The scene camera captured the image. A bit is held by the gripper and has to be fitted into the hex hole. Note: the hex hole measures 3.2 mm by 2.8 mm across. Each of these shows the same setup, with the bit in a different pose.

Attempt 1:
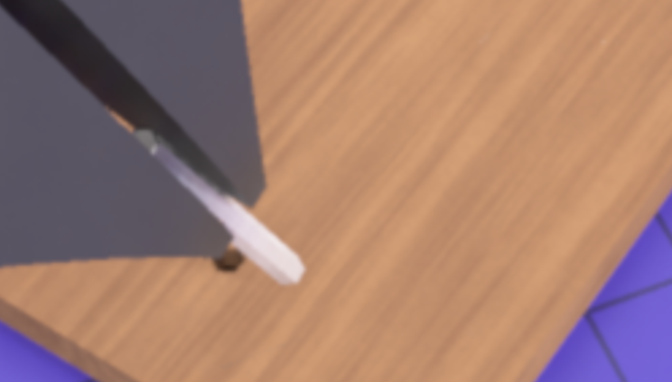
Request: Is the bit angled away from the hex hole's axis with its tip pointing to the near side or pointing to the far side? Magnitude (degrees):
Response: 16° to the far side
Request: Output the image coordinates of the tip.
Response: (290, 270)
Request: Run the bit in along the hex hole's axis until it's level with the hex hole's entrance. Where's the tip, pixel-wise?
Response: (292, 288)

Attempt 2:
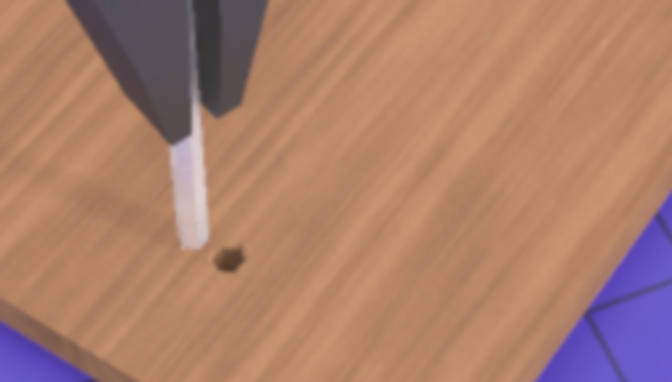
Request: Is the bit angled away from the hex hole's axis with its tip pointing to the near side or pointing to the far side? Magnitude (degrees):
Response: 3° to the far side
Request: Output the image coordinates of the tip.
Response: (193, 238)
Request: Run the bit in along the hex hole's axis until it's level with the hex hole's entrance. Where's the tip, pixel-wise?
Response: (194, 245)

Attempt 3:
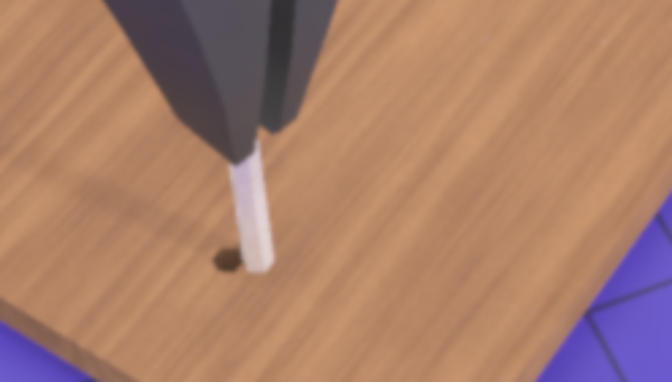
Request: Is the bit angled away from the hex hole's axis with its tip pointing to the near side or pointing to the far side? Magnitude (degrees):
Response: 0°
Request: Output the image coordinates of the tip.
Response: (258, 261)
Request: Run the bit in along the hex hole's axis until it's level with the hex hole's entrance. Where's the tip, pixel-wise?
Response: (259, 266)

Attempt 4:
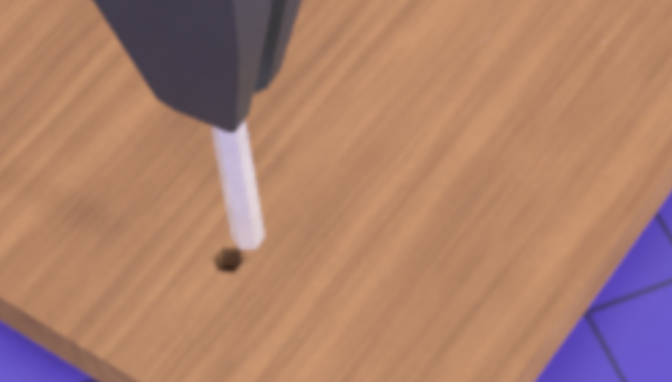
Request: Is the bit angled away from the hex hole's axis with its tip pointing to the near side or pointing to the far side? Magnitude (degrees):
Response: 1° to the near side
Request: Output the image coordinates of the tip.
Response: (248, 238)
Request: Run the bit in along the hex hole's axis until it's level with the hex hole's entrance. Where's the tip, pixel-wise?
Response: (256, 293)

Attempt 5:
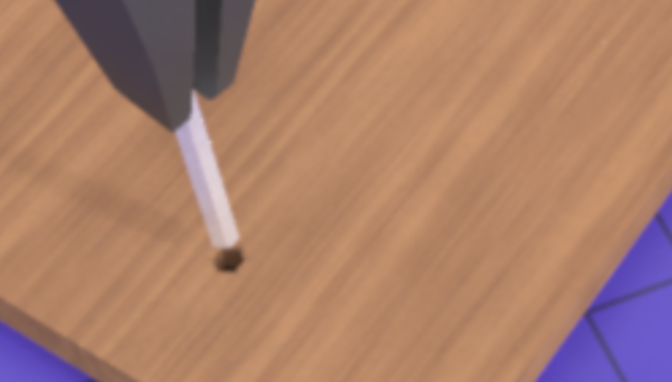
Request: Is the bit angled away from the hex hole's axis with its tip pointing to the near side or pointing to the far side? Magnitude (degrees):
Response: 4° to the near side
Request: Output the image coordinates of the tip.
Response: (224, 237)
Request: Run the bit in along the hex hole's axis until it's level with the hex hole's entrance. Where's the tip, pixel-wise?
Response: (228, 257)

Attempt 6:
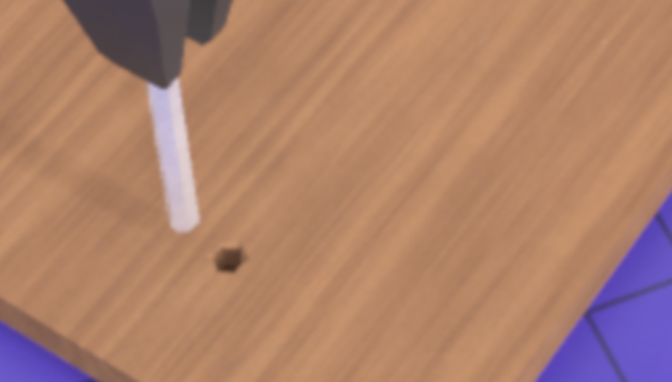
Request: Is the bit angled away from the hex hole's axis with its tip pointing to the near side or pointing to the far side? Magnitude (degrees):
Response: 10° to the near side
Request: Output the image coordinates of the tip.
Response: (184, 222)
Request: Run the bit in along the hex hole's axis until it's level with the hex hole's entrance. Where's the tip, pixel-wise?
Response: (186, 235)

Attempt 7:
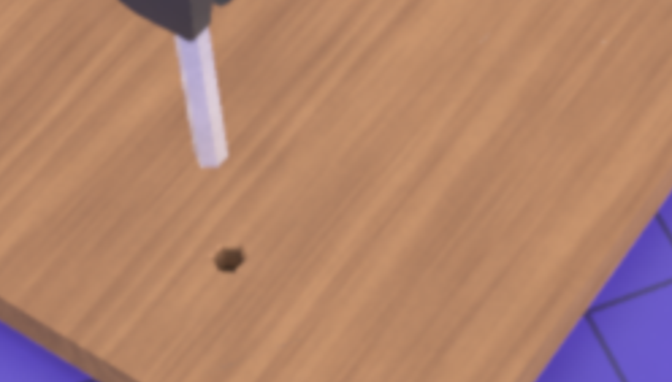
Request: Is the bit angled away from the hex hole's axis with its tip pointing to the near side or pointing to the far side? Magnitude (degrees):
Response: 0°
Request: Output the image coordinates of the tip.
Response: (211, 156)
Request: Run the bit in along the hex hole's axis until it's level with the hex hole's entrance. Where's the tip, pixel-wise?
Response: (228, 257)

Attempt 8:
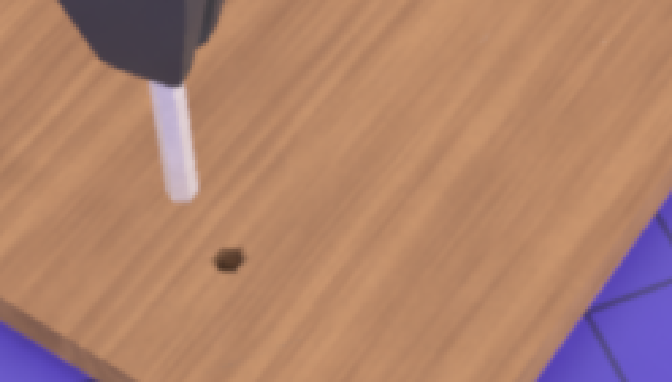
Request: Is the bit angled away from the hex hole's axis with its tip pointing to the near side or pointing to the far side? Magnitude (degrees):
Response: 2° to the far side
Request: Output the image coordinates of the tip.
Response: (182, 191)
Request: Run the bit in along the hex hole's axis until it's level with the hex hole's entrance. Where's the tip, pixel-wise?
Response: (193, 252)
